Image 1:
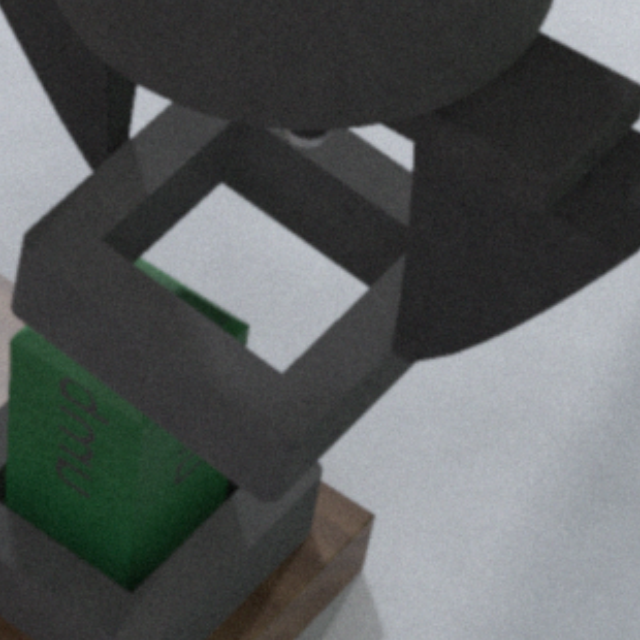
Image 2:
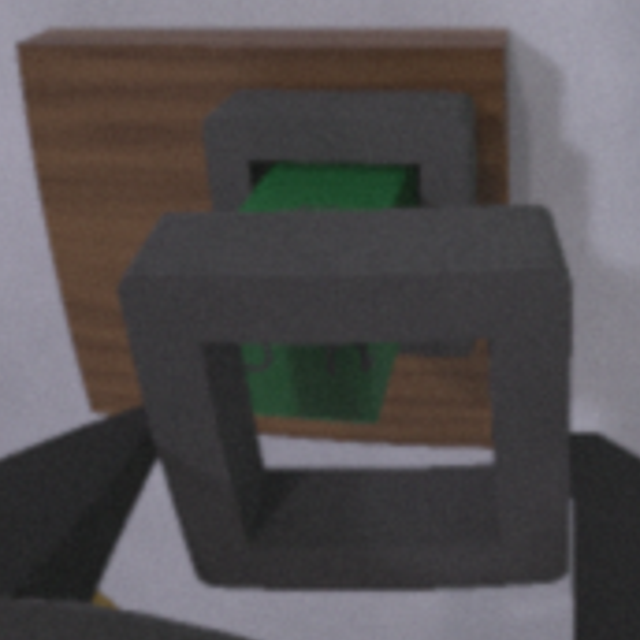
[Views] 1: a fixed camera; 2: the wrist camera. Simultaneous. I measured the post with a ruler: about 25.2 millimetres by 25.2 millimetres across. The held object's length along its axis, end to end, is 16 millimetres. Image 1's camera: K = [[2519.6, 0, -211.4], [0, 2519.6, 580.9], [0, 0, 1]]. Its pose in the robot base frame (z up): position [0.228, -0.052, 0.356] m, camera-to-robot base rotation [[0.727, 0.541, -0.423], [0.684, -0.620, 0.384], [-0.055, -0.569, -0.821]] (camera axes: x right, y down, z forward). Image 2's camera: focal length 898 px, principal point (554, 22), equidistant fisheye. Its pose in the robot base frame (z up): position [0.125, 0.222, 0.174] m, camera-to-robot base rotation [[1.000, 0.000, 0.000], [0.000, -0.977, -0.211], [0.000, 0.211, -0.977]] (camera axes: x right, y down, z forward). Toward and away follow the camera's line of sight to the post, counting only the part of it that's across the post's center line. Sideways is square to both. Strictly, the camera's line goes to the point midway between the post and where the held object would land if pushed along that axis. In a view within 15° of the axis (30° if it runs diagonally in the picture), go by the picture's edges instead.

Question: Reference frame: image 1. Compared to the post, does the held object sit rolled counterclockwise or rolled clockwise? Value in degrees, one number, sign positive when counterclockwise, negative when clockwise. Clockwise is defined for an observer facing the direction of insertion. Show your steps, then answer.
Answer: Across its leading end, its midline runs from (110, 212) to (374, 405)
Matched to the post, that would run from (110, 212) to (374, 405)
So it's rolled about 0°
Final answer: 0

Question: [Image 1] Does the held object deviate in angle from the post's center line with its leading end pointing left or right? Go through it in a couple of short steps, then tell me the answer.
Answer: Leading end at (239, 306)
10 mm back along its center line: (252, 265)
If it were straight, that would be at (246, 259)
The difference has a component of 7.1 px right
At about 7.25 px/mm, that's 7.1 / 7.25 = 1.0 mm
Its back end leans asin(1.0 / 10) = 6° that way, so its leading end points left
Final answer: left

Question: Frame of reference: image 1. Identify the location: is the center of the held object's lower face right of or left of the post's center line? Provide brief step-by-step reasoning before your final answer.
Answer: Leading end at (239, 306), post at (130, 323)
Gap along the axis ≈ 10.5 mm
Pushed straight on, it lands at (233, 354)
Its miss has a component of 105.4 px right
Scale that way ≈ 6.85 px/mm
Offset = 105.4 / 6.85 = 15.4 mm
Final answer: right

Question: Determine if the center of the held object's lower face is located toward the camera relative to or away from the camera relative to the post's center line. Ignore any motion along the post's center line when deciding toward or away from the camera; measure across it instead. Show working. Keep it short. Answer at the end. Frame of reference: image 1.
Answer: Image 1: leading end at (239, 306), post at (130, 323)
Image 2: leading end at (366, 376), post at (281, 358)
Let g be the gap along the axis, d the offset away from image 1's camera, and s the offset to the right in image 1
s ≈ 15.4 mm
In image 1 it looks 3.4 mm out along the axis: 0.65 g + 0.76 d - 0.02 s = 3.4
In image 2 it looks -2.8 mm out along the axis: 0.61 g - 0.37 d - 0.7 s = -2.8
Solving: g = 10.6 mm, d = -4.2 mm
Final answer: toward

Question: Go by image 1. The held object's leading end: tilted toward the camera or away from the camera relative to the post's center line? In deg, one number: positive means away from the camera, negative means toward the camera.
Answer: 5

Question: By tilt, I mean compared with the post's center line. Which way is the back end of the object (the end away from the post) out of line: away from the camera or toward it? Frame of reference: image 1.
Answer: Toward it

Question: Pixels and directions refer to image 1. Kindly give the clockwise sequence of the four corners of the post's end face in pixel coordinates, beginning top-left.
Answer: (29, 329), (119, 247), (232, 317), (141, 402)

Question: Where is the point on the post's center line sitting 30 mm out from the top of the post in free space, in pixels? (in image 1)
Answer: (142, 181)

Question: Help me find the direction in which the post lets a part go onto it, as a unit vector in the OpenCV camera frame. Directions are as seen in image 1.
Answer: [0.05, 0.57, 0.82]

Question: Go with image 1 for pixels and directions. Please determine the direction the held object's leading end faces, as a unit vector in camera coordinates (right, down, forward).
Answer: [-0.03, 0.49, 0.87]

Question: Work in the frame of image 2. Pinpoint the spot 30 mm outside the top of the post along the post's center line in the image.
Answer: (216, 492)

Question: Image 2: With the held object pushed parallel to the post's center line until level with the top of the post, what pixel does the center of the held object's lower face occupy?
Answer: (380, 334)
